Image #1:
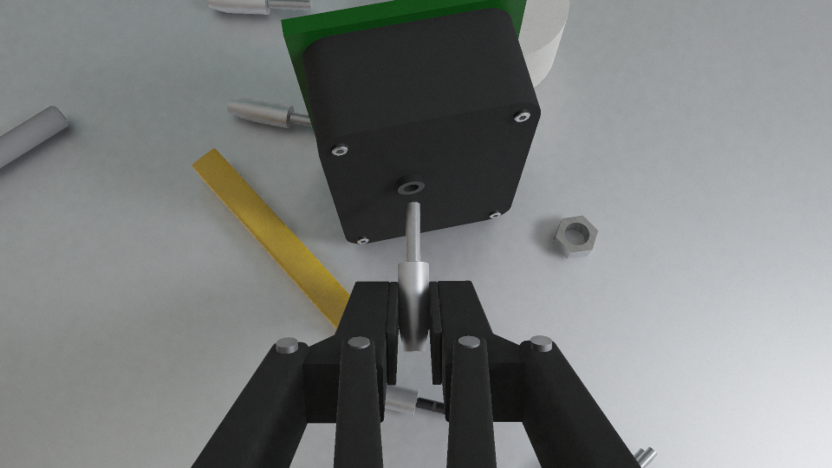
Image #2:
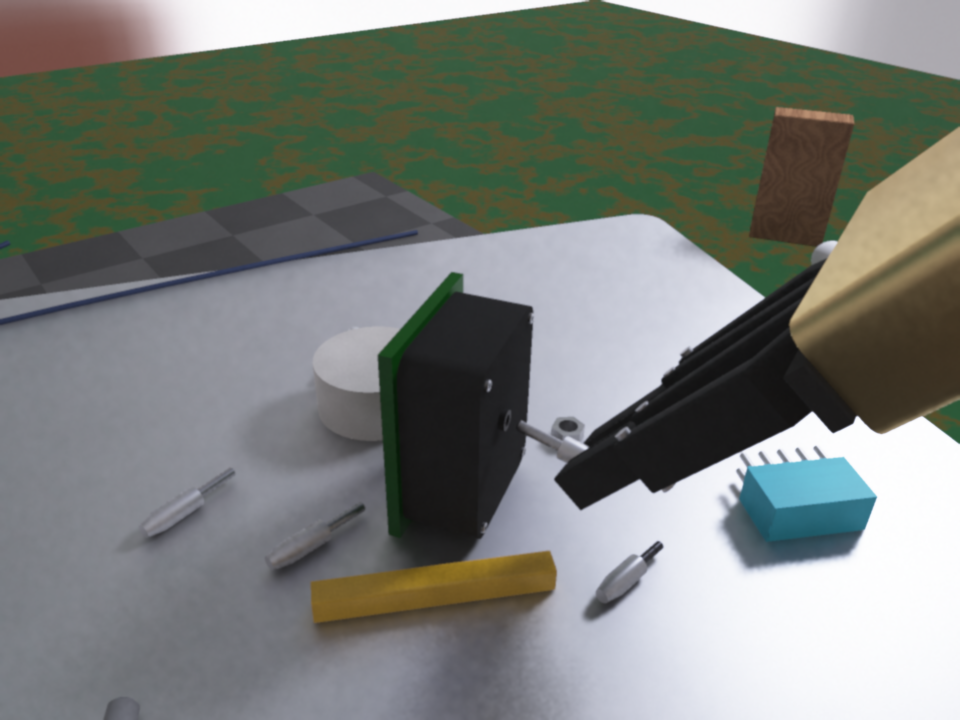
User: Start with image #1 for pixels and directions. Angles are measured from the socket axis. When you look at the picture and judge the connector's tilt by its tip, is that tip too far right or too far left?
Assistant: The tip is too far right.
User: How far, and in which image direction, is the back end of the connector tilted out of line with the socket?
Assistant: 11.6° to the left
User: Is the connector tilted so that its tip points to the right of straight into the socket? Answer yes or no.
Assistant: yes
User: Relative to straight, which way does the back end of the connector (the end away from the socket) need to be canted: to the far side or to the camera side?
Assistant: Camera side
